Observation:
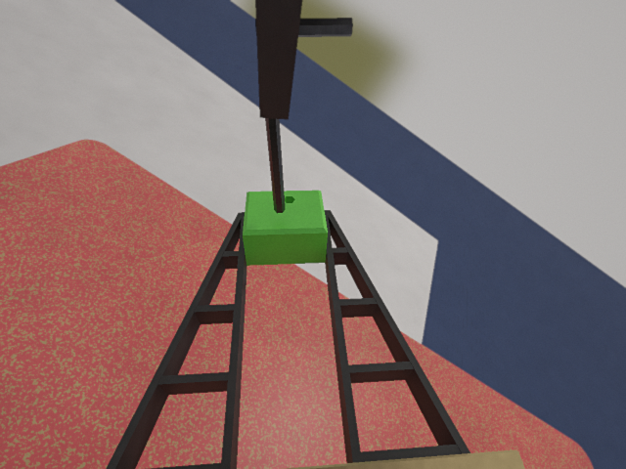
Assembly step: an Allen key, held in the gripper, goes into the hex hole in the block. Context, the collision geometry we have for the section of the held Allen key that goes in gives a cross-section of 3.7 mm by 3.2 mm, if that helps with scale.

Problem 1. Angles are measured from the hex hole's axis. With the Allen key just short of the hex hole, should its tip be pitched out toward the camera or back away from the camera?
Out toward the camera
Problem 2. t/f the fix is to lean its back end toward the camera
false
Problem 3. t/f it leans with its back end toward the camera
true
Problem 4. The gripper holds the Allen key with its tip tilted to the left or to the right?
The tip is tilted to the right.
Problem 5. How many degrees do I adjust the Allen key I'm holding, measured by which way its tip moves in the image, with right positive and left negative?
-2°
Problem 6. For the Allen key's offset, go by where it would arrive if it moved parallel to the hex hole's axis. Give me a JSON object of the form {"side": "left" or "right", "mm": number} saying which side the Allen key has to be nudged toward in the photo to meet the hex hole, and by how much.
{"side": "right", "mm": 3.3}
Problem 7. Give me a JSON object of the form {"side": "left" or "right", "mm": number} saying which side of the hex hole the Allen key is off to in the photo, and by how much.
{"side": "left", "mm": 3.3}
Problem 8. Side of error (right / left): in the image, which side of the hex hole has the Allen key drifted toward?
Left
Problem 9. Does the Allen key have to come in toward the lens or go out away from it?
out
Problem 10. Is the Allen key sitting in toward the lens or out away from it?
in
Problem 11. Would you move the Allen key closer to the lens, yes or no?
No
